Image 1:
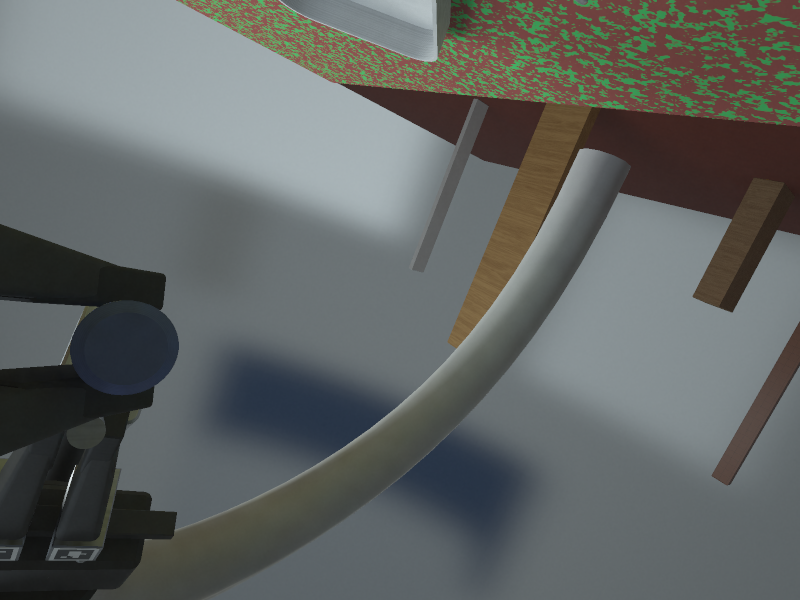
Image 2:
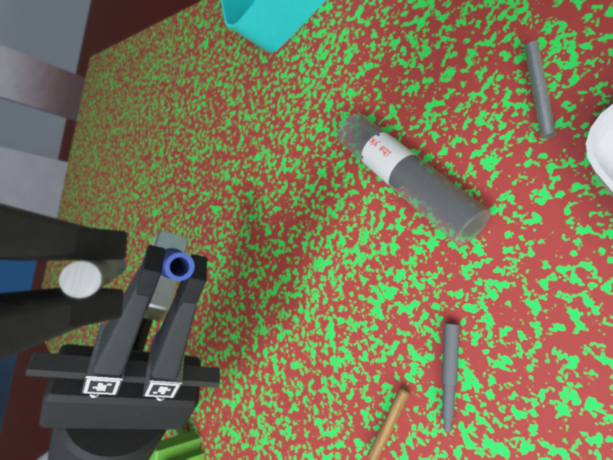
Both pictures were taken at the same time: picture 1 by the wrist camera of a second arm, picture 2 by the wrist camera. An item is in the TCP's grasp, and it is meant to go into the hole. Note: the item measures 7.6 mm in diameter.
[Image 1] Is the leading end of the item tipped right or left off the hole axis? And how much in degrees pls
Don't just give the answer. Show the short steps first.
Leading end at (86, 432)
10 mm back along its center line: (86, 425)
If it were straight, that would be at (87, 422)
The difference has a component of 0.8 px left
At about 4.84 px/mm, that's 0.8 / 4.84 = 0.2 mm
Its tail end leans asin(0.2 / 10) = 1° that way, so its leading end points right
Answer: 1 deg right
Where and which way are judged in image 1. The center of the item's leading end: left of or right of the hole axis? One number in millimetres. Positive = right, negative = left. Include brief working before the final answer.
Leading end at (86, 432), hole at (119, 333)
Gap along the axis ≈ 10.3 mm
Pushed straight in, it lands at (85, 443)
Its miss has a component of 34.4 px left
Scale that way ≈ 5.47 px/mm
Offset = 34.4 / 5.47 = 6.3 mm
Answer: -6.3
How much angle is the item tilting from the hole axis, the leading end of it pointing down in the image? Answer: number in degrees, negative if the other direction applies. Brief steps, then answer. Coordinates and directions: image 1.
Leading end at (86, 432)
10 mm back along its center line: (86, 425)
If it were straight, that would be at (87, 422)
The difference has a component of 3.2 px down in the image
At about 4.02 px/mm, that's 3.2 / 4.02 = 0.8 mm
Its tail end leans asin(0.8 / 10) = 5° that way, so its leading end points up in the image
Answer: -5
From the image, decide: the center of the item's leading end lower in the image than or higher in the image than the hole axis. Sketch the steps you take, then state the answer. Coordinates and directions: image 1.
Leading end at (86, 432), hole at (119, 333)
Gap along the axis ≈ 10.3 mm
Pushed straight in, it lands at (85, 443)
Its miss has a component of 107.2 px down in the image
Scale that way ≈ 4.63 px/mm
Offset = 107.2 / 4.63 = 23.2 mm
Answer: Lower
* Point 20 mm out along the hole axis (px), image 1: (116, 328)
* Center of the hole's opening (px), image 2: (179, 266)
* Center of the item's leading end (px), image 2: (114, 265)
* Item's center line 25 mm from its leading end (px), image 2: (104, 269)
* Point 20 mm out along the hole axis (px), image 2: (187, 269)
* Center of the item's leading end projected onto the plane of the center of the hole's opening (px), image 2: (115, 264)
